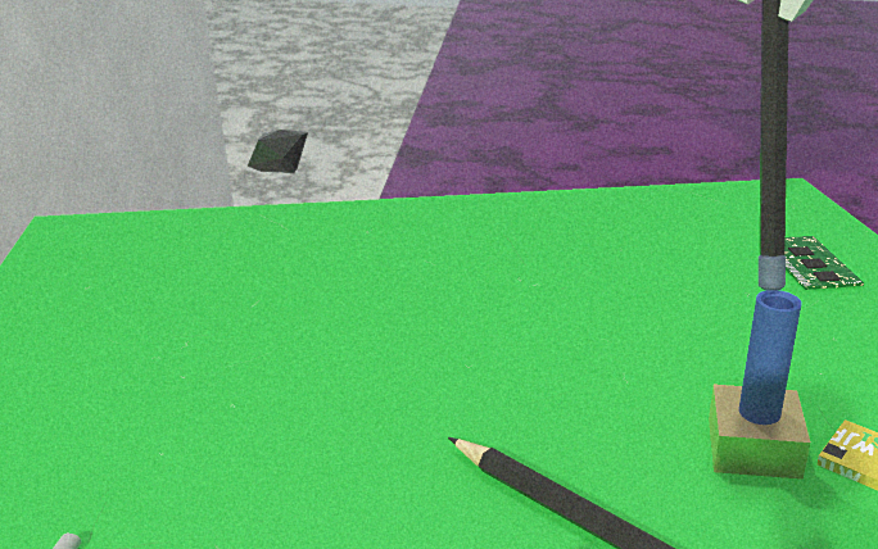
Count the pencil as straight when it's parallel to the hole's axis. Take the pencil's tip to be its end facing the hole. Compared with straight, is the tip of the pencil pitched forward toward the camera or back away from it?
The tip is pitched forward toward the camera.
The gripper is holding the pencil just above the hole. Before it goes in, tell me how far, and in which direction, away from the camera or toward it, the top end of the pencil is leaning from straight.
12 degrees, away from the camera
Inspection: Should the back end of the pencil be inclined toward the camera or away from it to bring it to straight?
The back end should be inclined 12° toward the camera.
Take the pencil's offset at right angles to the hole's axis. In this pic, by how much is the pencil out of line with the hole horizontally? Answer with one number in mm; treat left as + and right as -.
+2.9 mm
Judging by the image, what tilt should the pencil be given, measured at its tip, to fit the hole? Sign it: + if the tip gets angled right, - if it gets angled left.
-8°
